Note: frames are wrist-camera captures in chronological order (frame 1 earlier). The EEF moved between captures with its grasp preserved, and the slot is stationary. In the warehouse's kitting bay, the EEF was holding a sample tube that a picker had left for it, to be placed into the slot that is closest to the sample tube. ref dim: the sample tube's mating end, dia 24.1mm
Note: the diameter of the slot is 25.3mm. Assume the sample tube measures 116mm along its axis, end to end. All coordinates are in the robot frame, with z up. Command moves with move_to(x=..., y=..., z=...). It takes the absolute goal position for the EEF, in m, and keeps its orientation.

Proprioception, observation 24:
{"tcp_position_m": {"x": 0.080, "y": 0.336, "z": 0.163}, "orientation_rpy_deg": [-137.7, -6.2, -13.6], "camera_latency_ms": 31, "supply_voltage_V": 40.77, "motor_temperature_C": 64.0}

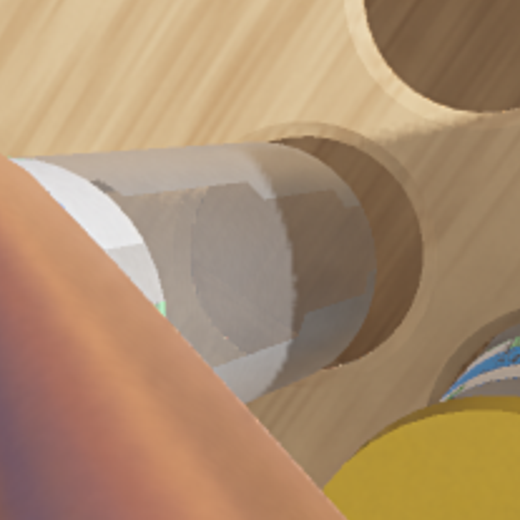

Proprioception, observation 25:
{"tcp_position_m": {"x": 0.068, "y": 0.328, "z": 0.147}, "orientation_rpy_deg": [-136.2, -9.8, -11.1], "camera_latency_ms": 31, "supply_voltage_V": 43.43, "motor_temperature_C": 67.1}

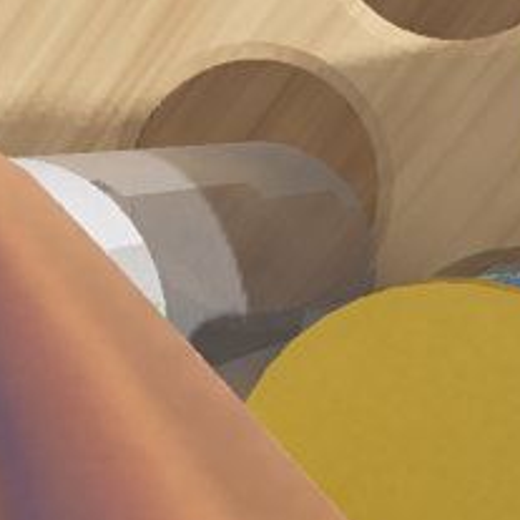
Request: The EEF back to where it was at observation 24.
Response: move_to(x=0.080, y=0.336, z=0.163)

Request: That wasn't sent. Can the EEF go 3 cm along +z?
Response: move_to(x=0.068, y=0.328, z=0.177)
